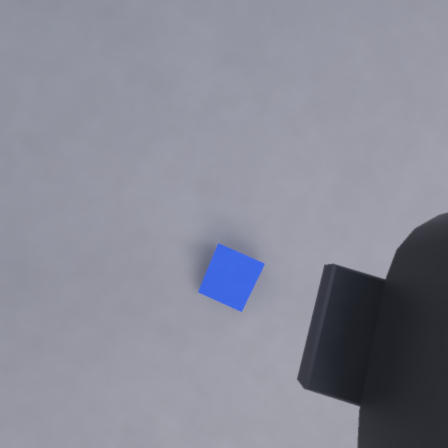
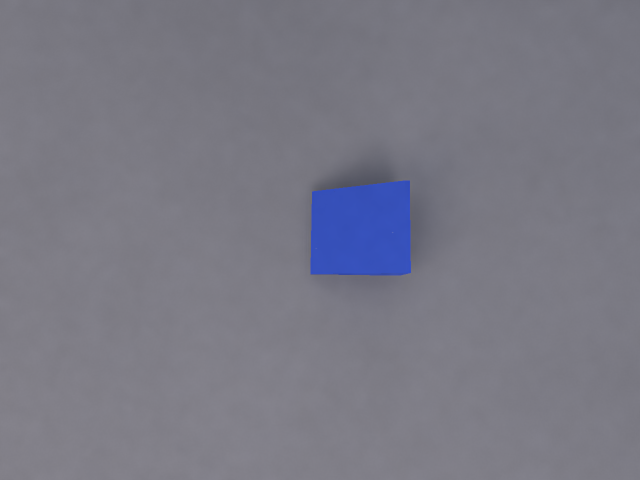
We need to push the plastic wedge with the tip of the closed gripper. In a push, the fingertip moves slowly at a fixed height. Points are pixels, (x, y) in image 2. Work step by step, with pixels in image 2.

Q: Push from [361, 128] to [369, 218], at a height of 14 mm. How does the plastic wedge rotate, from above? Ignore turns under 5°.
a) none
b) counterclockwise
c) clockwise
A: Center of mass: [368, 231]
The line of the push goes through the center of mass.
That leaves almost no lever to turn it.
Answer: a
